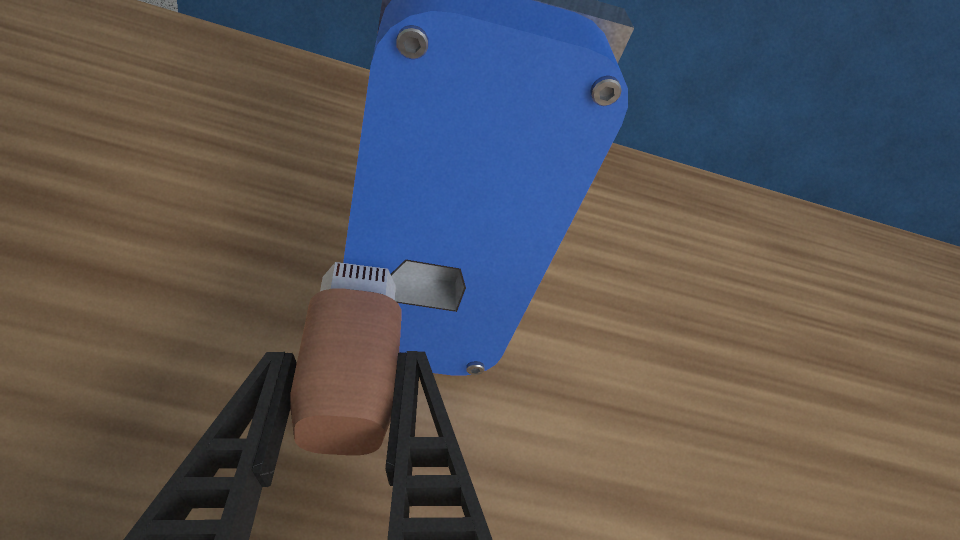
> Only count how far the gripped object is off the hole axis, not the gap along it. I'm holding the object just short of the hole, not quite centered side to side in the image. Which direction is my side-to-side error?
Leftward.
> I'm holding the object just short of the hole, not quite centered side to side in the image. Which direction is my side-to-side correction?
Rightward.
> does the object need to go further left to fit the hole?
no
